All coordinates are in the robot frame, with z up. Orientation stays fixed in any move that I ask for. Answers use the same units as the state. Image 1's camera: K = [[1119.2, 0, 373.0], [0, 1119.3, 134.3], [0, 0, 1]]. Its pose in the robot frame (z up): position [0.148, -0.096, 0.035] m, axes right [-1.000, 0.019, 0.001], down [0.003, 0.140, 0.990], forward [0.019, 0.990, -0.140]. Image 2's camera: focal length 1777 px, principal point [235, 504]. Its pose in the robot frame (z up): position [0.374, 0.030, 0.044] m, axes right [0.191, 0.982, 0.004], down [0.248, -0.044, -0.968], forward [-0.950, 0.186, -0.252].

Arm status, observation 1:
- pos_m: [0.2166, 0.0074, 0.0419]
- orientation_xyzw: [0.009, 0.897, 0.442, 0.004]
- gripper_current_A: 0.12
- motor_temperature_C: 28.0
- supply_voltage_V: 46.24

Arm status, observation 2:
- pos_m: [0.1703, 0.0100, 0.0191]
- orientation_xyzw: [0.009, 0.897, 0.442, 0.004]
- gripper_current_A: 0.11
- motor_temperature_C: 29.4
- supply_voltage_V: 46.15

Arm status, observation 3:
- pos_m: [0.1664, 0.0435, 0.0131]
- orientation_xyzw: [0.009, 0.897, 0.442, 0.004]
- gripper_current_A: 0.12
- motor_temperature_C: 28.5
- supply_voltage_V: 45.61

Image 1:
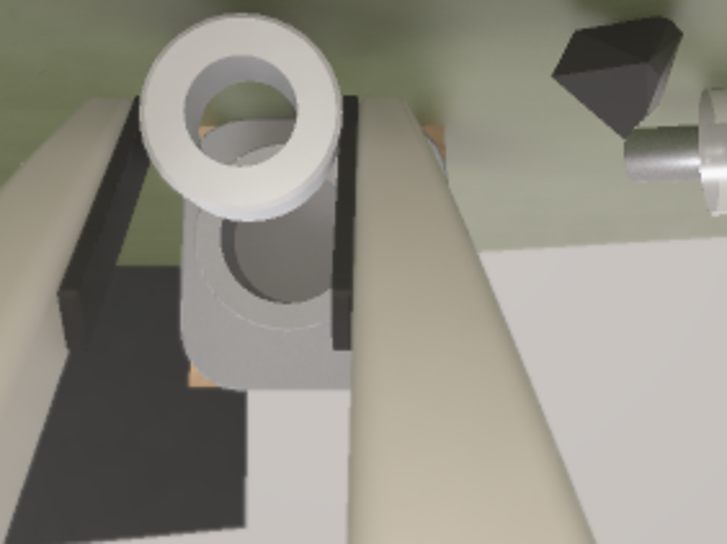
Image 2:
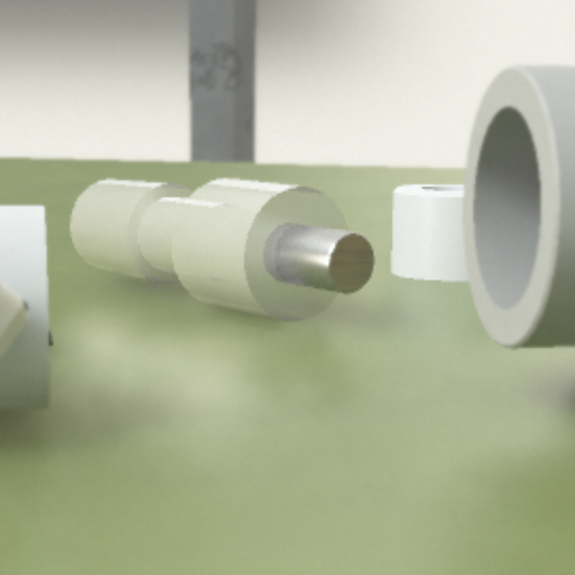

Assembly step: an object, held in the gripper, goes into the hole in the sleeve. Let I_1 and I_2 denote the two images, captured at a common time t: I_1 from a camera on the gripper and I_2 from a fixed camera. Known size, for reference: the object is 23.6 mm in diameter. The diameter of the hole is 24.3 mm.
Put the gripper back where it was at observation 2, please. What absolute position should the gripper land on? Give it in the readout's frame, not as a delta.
[0.1703, 0.0100, 0.0191]

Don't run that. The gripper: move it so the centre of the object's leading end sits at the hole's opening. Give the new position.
[0.1666, 0.0993, 0.0238]

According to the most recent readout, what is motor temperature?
28.5 C
